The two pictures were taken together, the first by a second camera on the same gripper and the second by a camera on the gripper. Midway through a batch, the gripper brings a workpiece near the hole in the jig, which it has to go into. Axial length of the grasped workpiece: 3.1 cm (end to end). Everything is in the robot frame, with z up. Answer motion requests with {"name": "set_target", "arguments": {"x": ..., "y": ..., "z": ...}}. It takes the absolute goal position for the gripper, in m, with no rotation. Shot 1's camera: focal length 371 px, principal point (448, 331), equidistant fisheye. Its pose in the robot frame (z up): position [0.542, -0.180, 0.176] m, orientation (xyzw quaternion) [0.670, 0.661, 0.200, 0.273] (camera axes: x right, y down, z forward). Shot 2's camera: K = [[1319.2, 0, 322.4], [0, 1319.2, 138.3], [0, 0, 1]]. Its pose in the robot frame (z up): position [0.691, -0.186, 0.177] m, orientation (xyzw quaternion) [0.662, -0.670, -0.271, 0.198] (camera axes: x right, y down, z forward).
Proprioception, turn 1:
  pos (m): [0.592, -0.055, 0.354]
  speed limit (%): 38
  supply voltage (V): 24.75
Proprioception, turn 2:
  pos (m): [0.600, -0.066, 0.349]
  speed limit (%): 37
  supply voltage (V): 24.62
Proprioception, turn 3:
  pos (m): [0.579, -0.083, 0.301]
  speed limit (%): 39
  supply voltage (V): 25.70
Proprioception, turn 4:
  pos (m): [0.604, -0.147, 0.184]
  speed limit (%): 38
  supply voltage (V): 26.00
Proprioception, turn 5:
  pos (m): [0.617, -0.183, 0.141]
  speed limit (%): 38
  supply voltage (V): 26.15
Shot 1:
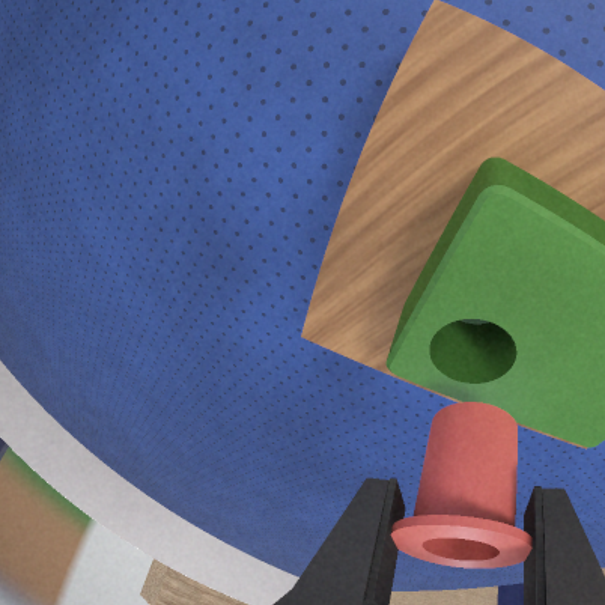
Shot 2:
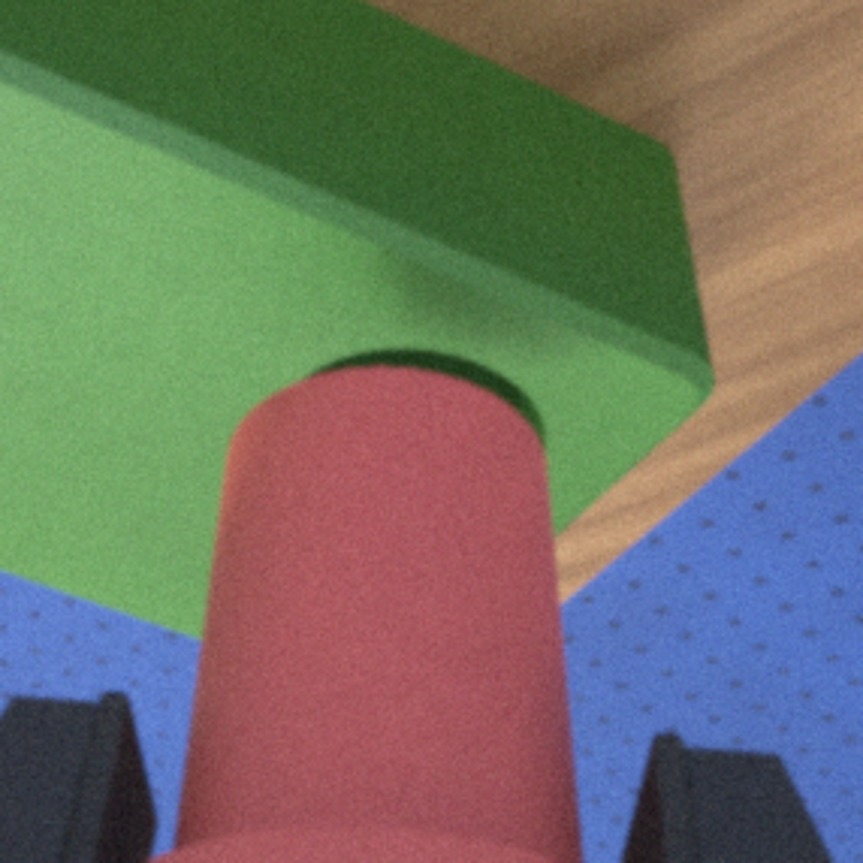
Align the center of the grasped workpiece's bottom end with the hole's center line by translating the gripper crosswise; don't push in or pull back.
{"name": "set_target", "arguments": {"x": 0.604, "y": -0.184, "z": 0.141}}
